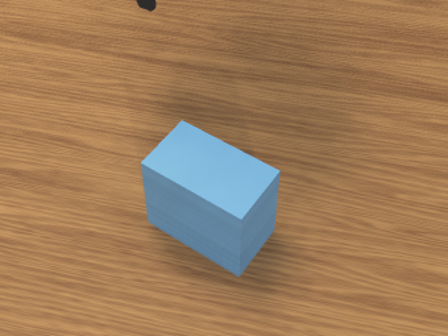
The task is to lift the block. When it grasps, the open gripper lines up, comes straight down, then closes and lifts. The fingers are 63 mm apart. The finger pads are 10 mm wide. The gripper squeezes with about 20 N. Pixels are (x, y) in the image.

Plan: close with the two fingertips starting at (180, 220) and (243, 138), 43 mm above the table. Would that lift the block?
Yes
